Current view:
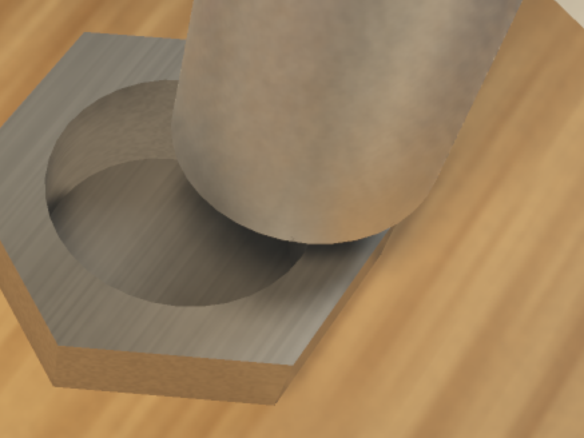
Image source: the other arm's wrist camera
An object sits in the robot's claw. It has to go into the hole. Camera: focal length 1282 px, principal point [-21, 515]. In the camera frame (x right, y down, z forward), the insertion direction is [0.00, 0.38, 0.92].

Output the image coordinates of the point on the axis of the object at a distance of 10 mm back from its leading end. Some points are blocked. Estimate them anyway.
[323, 78]
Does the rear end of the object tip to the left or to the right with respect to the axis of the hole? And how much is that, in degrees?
1° left
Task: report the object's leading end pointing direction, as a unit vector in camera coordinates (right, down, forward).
[0.01, 0.42, 0.91]
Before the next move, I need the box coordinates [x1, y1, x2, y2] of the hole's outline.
[45, 79, 319, 306]
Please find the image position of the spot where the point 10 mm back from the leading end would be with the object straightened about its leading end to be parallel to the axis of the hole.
[324, 81]
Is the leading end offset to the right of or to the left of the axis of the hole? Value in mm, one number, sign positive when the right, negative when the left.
13.7
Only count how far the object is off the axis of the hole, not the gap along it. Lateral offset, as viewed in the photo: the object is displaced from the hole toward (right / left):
Right
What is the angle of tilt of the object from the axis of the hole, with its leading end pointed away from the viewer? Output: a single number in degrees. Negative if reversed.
-2
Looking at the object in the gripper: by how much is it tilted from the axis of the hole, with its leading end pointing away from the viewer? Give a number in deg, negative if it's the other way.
-2
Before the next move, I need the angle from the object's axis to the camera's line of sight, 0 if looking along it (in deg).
43
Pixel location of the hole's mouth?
[182, 188]
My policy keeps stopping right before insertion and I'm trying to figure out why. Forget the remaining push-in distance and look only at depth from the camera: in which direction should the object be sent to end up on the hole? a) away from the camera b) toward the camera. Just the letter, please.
b
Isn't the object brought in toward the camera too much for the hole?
No
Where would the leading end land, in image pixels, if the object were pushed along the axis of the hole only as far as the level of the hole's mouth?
[293, 169]
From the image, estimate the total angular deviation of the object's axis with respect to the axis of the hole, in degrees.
2
